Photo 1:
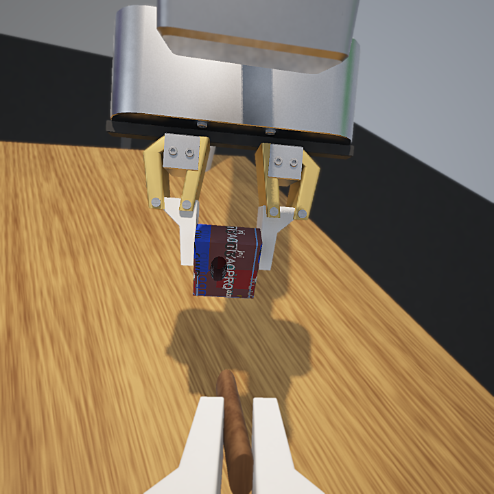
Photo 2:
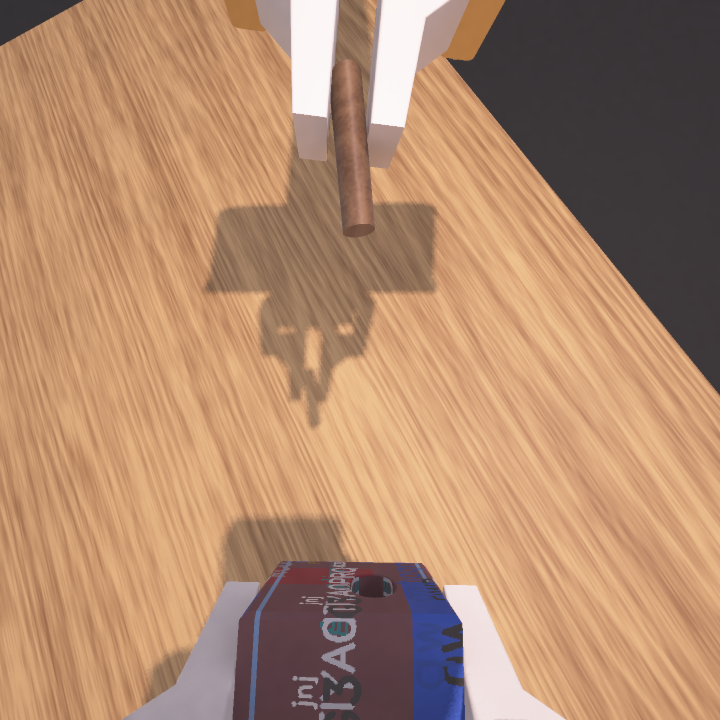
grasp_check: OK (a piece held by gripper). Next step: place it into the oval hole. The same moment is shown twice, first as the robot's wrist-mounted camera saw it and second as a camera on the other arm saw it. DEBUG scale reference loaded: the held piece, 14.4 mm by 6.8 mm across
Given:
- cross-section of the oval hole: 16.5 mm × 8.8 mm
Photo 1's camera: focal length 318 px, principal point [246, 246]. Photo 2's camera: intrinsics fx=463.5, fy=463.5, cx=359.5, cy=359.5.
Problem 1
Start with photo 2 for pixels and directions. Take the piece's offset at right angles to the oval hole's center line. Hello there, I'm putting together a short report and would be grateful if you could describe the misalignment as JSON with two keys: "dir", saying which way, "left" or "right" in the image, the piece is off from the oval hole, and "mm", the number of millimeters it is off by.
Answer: {"dir": "left", "mm": 3.8}
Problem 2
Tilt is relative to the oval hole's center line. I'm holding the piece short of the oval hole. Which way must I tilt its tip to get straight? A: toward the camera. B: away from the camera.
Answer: A
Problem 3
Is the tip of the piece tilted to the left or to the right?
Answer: The tip is tilted to the right.
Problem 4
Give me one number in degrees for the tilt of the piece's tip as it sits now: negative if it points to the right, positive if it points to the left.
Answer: -6°
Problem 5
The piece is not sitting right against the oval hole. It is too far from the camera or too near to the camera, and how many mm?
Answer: Too near to the camera, by 4.5 mm.
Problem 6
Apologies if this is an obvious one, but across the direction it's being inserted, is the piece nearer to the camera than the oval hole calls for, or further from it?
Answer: nearer
